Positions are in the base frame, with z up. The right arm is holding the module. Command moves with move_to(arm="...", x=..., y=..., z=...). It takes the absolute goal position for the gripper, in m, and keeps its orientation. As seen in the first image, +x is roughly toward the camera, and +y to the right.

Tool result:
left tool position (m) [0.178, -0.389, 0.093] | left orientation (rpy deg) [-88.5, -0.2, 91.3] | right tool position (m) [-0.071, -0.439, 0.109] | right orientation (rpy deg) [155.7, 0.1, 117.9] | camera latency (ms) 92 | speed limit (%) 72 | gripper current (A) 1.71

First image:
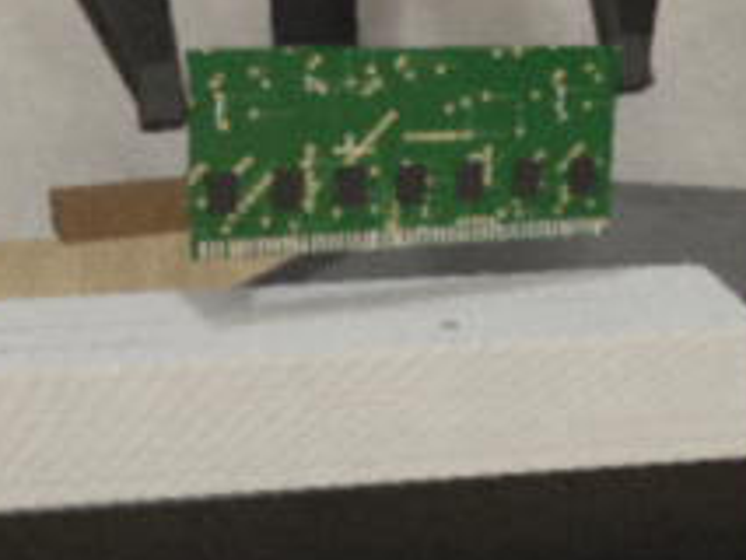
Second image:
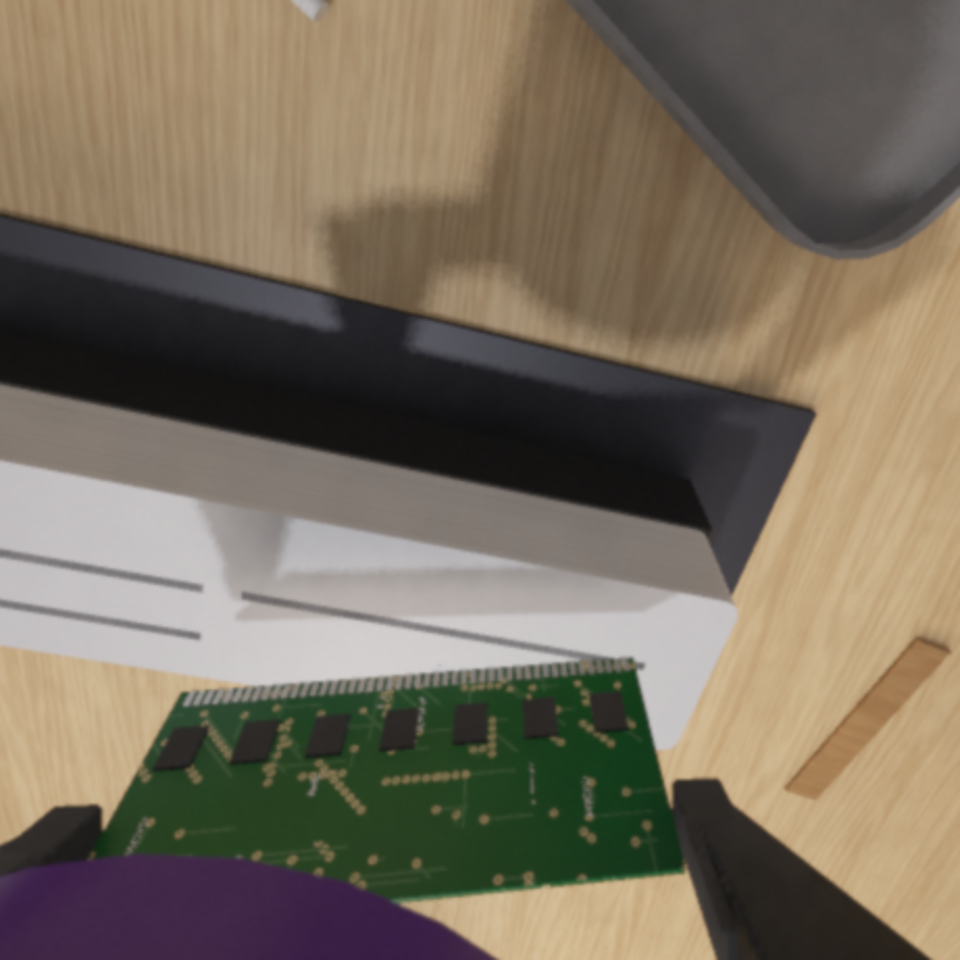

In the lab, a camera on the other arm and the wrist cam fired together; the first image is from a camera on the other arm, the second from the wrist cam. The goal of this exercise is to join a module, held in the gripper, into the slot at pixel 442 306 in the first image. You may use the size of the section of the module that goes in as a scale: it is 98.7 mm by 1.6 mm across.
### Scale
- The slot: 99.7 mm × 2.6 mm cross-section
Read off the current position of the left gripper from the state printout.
[0.178, -0.389, 0.093]
